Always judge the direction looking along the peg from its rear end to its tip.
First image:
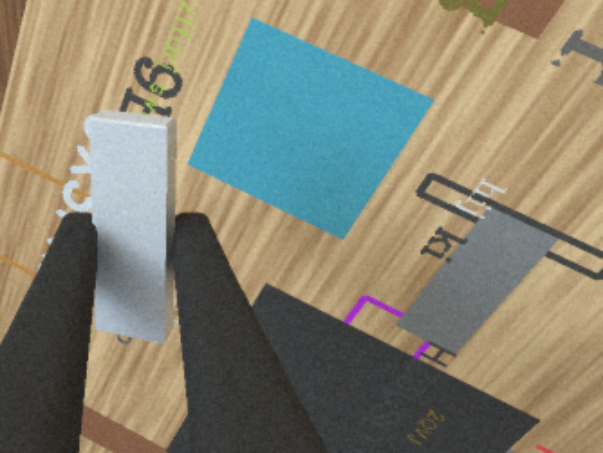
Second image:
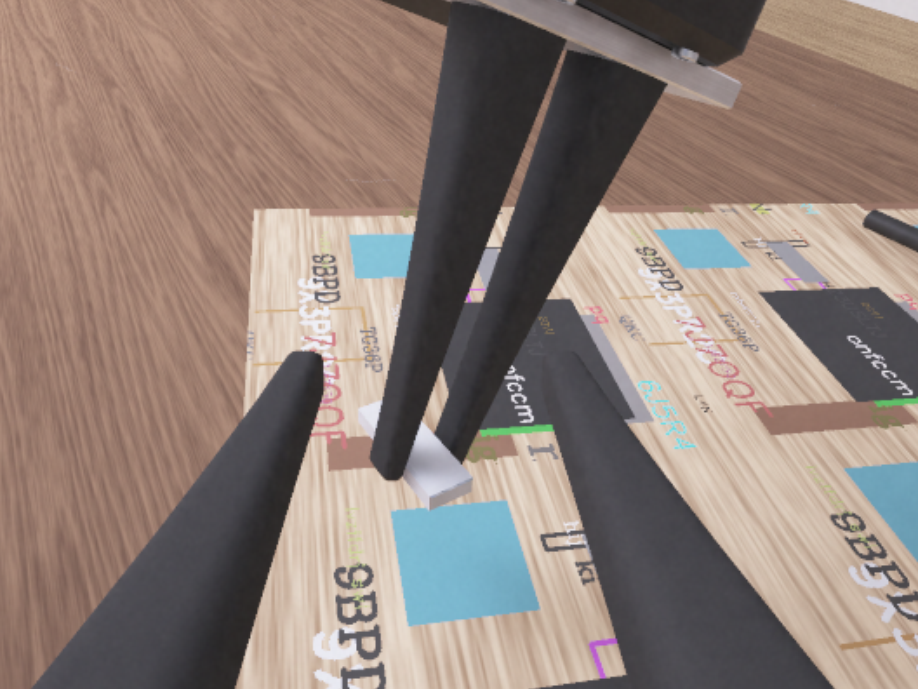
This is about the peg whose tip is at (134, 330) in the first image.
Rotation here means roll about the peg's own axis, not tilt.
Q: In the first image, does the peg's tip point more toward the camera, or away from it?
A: away
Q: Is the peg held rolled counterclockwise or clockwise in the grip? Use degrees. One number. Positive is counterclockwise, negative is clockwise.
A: -20
